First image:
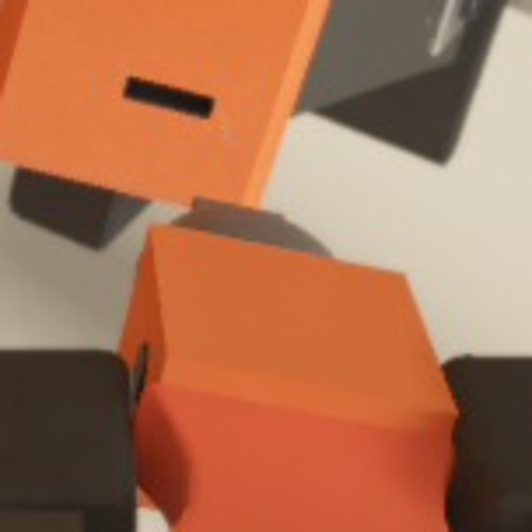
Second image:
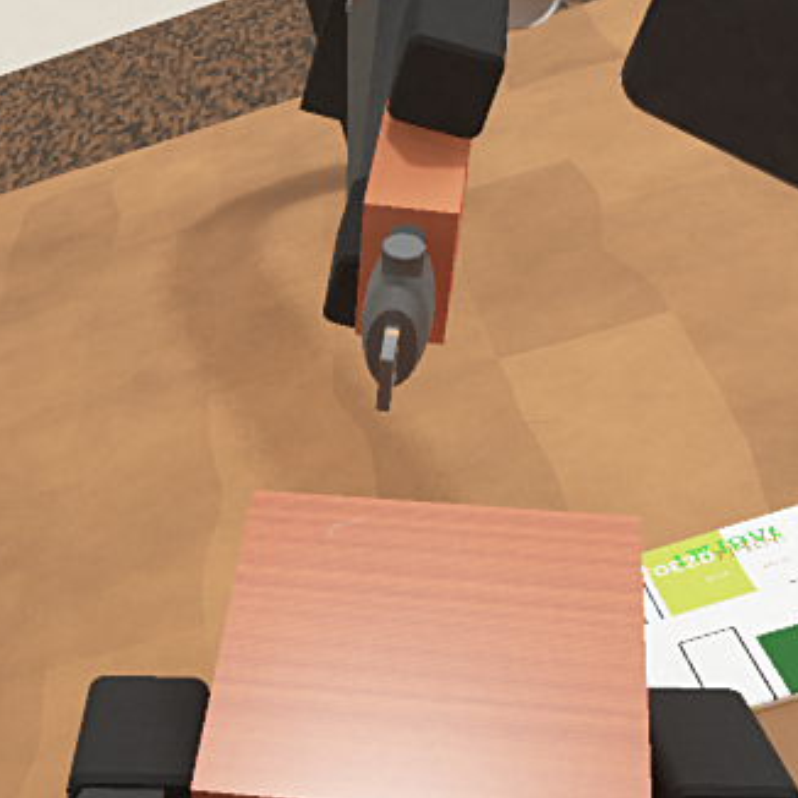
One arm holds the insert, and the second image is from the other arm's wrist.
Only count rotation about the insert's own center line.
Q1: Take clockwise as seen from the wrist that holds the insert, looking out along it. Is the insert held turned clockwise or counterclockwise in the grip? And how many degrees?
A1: 12° clockwise

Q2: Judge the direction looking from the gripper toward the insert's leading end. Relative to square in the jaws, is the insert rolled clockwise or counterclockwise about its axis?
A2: clockwise

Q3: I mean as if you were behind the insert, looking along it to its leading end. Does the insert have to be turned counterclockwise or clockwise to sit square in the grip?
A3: counterclockwise

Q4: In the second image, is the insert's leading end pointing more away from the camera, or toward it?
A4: toward
